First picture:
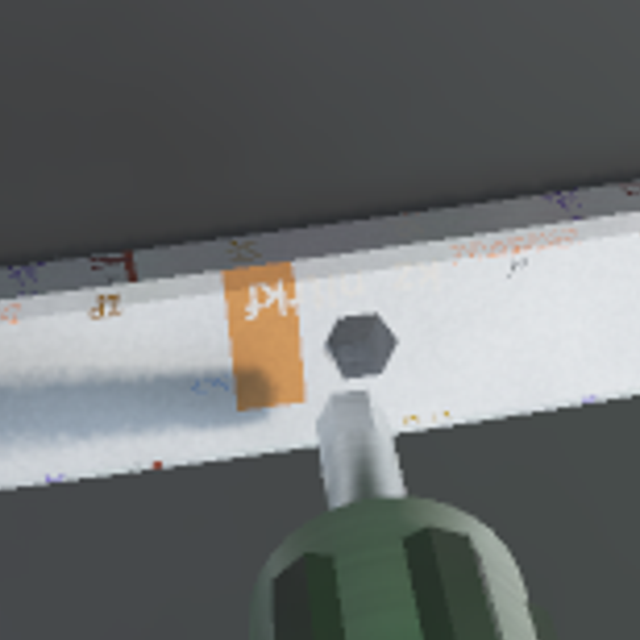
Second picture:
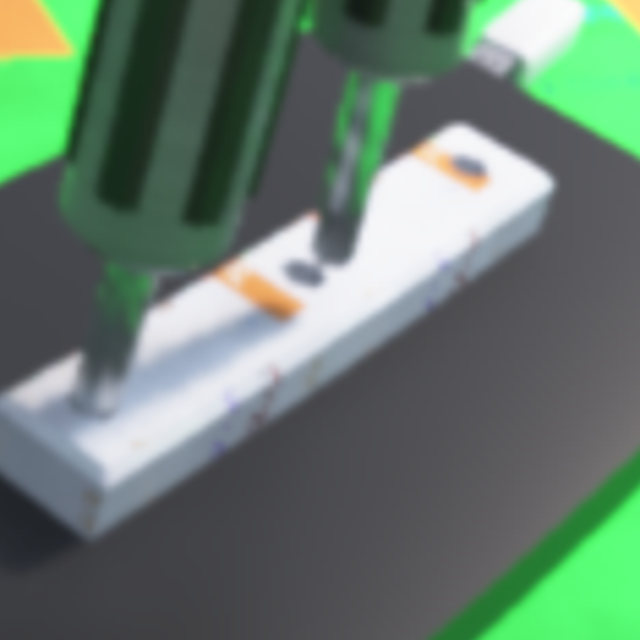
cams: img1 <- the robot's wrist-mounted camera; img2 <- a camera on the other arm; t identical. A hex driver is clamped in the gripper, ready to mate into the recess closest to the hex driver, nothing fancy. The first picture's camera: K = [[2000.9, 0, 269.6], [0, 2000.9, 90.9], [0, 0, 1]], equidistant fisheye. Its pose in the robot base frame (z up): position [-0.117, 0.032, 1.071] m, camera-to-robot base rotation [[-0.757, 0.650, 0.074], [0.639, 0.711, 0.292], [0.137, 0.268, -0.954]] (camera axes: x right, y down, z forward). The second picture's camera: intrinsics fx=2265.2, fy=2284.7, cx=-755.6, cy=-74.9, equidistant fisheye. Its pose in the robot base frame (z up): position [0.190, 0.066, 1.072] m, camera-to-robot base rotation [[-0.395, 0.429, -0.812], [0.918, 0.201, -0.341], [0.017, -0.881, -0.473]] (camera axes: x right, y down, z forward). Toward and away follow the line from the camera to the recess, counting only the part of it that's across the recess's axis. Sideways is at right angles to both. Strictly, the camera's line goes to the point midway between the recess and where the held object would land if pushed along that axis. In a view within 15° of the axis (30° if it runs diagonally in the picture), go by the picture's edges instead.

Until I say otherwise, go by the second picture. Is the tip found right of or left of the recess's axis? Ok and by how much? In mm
Right, 3.0 mm
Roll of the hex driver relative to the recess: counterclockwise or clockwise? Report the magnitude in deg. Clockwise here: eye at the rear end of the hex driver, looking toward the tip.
0°
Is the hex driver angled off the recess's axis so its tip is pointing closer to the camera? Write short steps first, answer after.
If it were straight, the hex driver would be seen about 58° from end-on
It's seen about 53° from end-on
Its rear end leans 58 - 53 = 5° closer to the camera, so its tip points farther from the camera
Final answer: No
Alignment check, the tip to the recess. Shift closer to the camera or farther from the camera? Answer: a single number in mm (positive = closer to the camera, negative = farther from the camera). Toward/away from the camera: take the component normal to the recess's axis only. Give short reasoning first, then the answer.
The second picture: tip at x=331, y=256, recess at x=304, y=273
The first picture: tip at x=351, y=417, recess at x=359, y=346
Let g be the gap along the axis, d the offset away from the second picture's camera, and s the offset to the right in the second picture
s ≈ 3.0 mm
In the second picture it looks 3.5 mm out along the axis: 0.84 g + 0.54 d = 3.5
In the first picture it looks -3.7 mm across the axis (right is positive): 0.99 d + 0.12 s = -3.7
Solving: g = 6.8 mm, d = -4.1 mm
Final answer: -4.1
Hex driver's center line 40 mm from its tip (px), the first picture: x=390, y=630
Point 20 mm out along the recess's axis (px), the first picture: x=398, y=431
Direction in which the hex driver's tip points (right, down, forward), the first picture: [-0.04, -0.27, 0.96]
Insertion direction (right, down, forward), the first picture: [-0.14, -0.27, 0.95]
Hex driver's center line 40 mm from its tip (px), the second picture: x=389, y=17
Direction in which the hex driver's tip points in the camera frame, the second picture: [0.07, 0.86, 0.51]
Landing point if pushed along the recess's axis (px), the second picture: x=318, y=294
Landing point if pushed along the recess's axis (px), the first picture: x=339, y=389
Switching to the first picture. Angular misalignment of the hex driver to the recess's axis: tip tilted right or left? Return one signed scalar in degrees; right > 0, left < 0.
5
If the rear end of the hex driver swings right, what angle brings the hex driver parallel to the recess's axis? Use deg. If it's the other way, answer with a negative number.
5
